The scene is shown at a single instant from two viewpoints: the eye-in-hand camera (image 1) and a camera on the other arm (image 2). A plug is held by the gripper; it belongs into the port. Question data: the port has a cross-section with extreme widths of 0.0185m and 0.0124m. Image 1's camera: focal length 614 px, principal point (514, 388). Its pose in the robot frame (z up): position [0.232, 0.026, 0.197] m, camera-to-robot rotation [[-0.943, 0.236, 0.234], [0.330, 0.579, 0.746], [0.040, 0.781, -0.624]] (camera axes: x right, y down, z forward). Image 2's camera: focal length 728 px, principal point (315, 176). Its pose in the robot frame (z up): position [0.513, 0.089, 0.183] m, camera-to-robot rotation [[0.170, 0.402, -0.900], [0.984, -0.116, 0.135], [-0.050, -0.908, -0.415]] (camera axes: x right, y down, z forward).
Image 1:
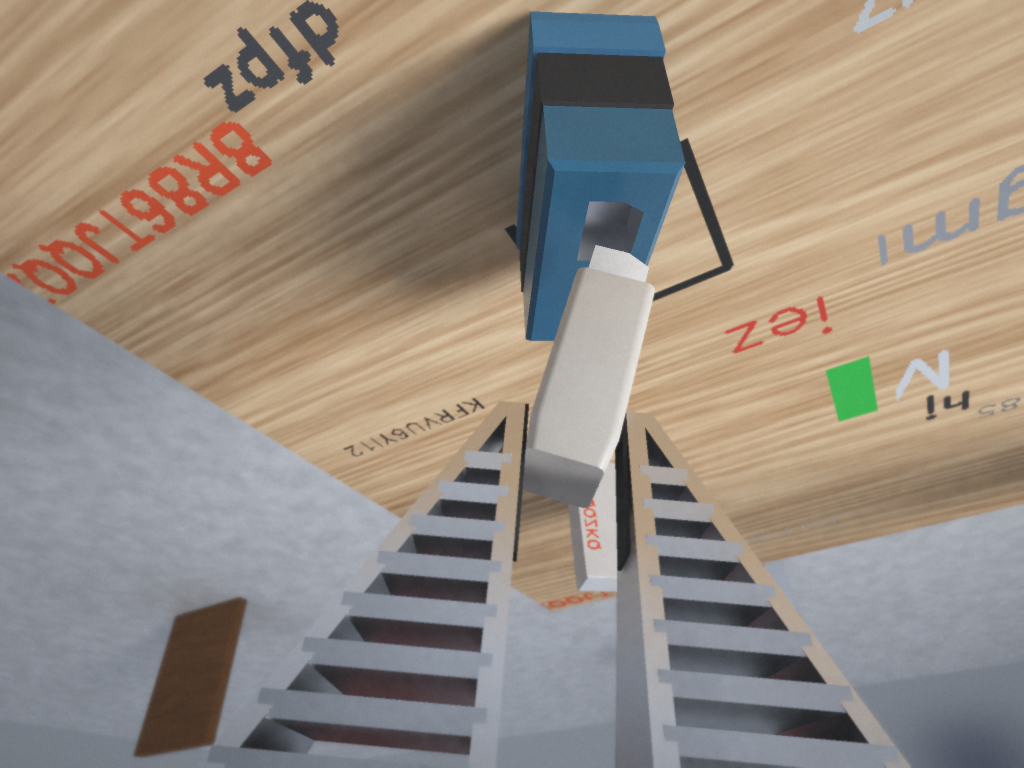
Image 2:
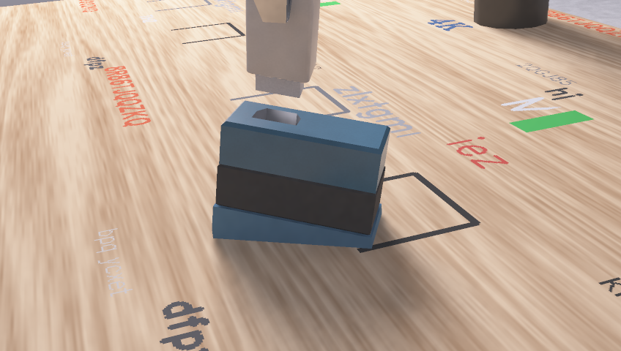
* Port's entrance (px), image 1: (610, 233)
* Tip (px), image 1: (616, 278)
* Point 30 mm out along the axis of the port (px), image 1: (626, 343)
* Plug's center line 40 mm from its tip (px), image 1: (570, 441)
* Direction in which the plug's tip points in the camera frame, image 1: [0.29, -0.84, 0.47]
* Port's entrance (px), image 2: (277, 116)
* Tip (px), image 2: (281, 85)
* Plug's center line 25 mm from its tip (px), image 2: (282, 32)
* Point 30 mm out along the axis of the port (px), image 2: (284, 44)
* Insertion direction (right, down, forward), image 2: [-0.10, 0.89, 0.44]
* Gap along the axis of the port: 13.0 mm
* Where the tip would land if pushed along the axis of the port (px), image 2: (278, 116)
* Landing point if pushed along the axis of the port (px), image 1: (609, 233)

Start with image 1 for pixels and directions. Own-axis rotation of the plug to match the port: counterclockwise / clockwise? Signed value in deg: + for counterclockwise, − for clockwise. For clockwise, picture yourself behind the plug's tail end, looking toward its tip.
-1

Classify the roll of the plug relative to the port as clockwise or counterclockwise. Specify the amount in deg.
Counterclockwise, 1 degree

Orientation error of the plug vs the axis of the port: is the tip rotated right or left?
Right

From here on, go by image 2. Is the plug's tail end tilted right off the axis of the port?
No

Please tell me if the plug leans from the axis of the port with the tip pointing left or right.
Right

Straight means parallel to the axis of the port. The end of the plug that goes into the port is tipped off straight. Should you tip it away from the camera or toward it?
toward

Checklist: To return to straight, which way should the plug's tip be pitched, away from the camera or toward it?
The tip should be pitched 18° toward the camera.
